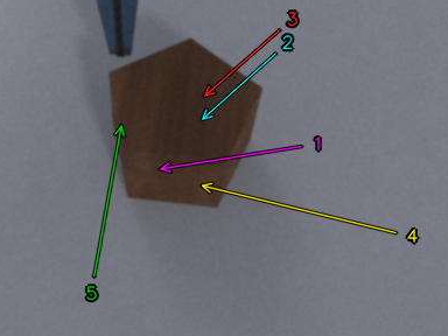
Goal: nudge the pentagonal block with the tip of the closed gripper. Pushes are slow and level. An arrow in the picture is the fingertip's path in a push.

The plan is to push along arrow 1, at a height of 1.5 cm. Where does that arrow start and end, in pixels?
From (301, 146) to (161, 168)

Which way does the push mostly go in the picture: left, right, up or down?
left

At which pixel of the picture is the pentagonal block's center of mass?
(180, 127)

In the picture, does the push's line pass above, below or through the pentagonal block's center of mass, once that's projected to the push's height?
Below it

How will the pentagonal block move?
It slides, and turns clockwise by about 40° (seen from above).
